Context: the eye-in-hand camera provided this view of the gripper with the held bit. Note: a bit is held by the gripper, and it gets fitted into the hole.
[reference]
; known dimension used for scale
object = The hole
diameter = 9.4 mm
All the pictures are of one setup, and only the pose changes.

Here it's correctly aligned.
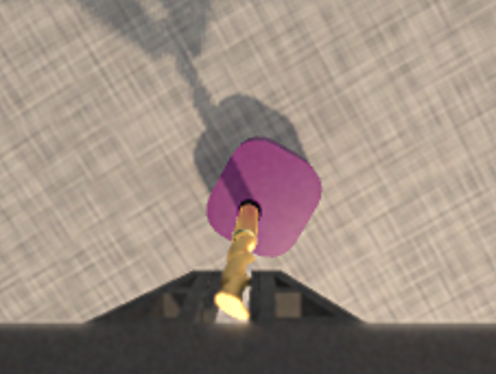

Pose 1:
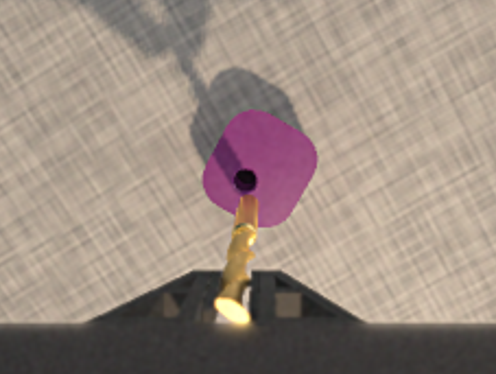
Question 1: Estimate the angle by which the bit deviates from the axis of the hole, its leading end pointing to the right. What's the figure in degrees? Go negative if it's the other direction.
0
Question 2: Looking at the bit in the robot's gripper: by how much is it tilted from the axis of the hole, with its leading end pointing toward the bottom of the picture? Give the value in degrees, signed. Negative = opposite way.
-3
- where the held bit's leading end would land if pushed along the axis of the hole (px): [249, 199]
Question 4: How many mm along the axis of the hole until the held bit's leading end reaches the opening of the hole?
Hard to tell from nearly end-on: roughly 0 to 16 mm. A look from the side would settle it.

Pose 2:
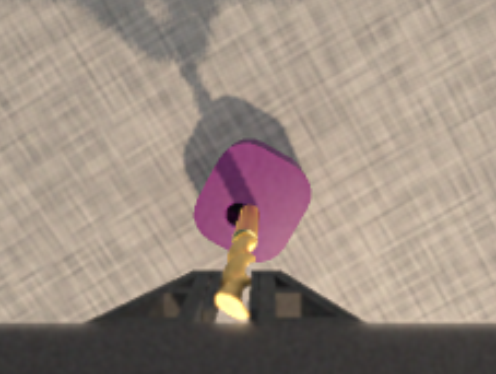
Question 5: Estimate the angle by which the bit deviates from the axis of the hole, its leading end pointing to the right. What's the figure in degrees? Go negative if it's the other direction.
0
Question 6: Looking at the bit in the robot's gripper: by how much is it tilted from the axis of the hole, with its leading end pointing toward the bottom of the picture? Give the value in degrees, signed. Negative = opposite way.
0
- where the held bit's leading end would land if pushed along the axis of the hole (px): [250, 212]
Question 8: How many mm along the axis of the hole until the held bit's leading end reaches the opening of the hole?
Hard to tell from nearly end-on: roughly 0 to 9 mm. A look from the side would settle it.

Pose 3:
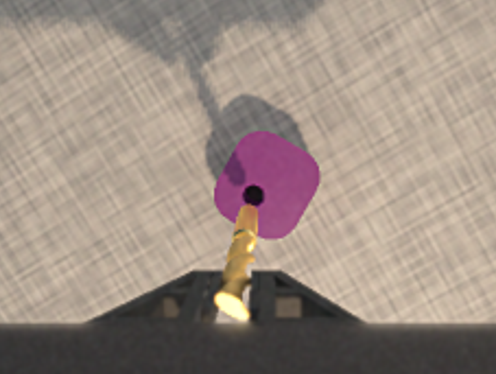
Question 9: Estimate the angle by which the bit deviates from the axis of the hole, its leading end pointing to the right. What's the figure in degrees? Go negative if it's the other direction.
-2
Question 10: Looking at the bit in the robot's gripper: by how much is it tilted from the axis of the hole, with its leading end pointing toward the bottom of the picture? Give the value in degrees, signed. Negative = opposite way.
-4
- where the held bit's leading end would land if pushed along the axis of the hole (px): [253, 206]
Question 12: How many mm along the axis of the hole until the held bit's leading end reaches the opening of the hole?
Hard to tell from nearly end-on: roughly 8 to 32 mm. A look from the side would settle it.

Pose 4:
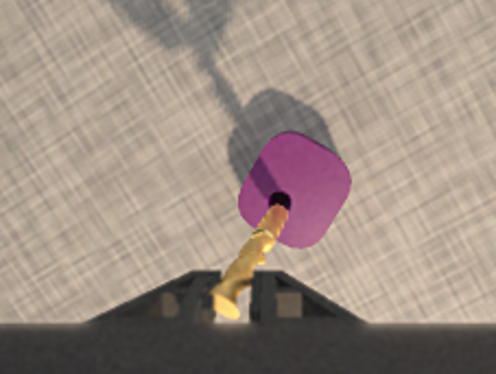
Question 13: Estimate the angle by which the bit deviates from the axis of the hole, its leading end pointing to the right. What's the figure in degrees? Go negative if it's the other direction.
4
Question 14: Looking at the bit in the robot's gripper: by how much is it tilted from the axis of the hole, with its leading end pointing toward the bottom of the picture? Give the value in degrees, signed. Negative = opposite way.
0
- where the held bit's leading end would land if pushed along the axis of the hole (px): [279, 208]
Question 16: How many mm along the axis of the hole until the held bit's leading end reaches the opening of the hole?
Hard to tell from nearly end-on: roughly 0 to 19 mm. A look from the side would settle it.

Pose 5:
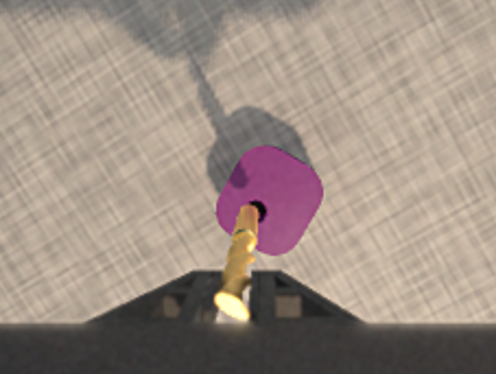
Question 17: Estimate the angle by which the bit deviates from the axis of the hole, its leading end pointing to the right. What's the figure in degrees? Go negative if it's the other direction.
-3
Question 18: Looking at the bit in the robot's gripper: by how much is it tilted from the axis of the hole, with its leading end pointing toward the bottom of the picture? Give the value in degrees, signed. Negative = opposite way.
-3
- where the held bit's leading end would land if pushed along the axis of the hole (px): [252, 206]
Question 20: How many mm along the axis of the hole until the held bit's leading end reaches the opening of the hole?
Hard to tell from nearly end-on: roughly 5 to 28 mm. A look from the side would settle it.

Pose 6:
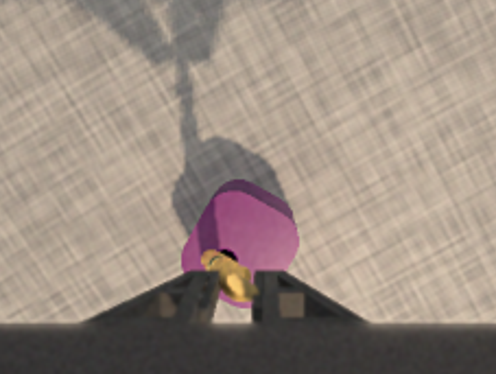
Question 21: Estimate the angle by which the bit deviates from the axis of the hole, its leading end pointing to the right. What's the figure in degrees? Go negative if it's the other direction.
-5
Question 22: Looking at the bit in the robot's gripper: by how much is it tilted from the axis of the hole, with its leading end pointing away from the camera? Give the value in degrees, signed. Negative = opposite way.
15
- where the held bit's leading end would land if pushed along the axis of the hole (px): [211, 258]
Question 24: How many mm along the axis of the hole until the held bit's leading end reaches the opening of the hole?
Hard to tell at this size: roughly 0 to 7 mm. A closer look would settle it.
